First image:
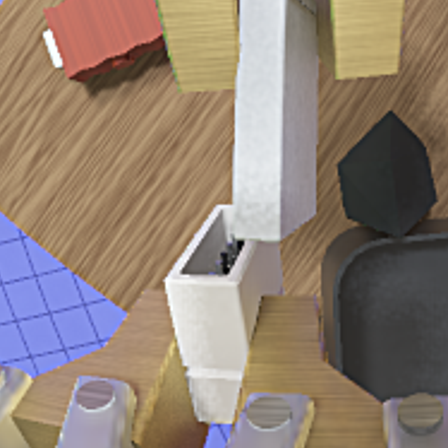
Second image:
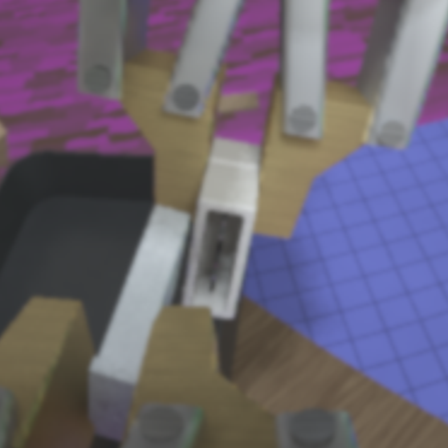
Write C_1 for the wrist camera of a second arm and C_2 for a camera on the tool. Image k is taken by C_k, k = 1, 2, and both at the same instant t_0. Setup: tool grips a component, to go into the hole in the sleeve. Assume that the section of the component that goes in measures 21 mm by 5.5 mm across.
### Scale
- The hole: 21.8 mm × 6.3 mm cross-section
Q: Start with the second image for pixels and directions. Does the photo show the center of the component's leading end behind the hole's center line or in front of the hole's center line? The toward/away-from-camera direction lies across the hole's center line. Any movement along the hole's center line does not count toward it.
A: in front
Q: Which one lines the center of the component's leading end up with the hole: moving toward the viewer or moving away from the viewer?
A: away
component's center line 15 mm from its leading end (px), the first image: [281, 107]
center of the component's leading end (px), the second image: [165, 249]
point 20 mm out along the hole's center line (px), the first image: [206, 93]
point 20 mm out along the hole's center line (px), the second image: [203, 346]
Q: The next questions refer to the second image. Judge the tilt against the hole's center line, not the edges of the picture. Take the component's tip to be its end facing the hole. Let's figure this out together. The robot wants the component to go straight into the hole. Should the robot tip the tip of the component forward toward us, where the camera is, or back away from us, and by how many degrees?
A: Back away from us, 15 degrees.
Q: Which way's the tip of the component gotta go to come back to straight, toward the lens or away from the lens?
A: Away
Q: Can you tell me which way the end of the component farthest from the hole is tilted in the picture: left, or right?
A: Left
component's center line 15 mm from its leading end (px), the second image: [140, 324]
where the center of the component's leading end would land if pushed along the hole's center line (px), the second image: [169, 237]
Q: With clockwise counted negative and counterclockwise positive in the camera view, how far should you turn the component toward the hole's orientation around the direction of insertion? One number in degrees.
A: +4°
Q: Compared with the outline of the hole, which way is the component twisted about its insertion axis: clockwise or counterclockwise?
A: It's twisted clockwise.
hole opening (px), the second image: [216, 264]
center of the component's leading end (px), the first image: [279, 226]
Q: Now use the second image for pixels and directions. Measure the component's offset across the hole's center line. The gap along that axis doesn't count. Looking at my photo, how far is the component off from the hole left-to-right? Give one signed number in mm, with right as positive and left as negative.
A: -8.6 mm
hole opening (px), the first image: [224, 237]
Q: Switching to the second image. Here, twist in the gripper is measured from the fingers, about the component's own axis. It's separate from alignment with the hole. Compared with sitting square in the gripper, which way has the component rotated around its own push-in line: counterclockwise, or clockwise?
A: It has rotated clockwise, by 16 degrees.
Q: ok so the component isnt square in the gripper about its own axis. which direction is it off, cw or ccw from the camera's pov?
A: cw
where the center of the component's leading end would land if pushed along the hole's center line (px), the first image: [282, 250]
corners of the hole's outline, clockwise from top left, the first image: [222, 207], [263, 207], [227, 276], [178, 274]
